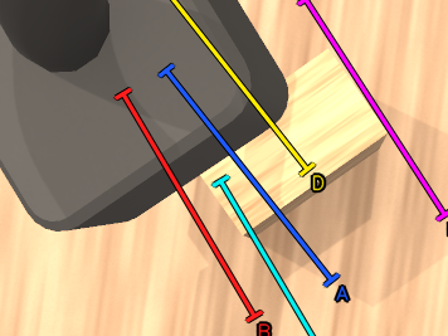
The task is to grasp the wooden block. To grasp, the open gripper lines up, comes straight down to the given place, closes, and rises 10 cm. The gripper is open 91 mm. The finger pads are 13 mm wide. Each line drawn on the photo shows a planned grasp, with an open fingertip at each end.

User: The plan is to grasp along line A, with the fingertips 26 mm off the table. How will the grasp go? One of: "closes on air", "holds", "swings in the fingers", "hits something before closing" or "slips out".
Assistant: holds
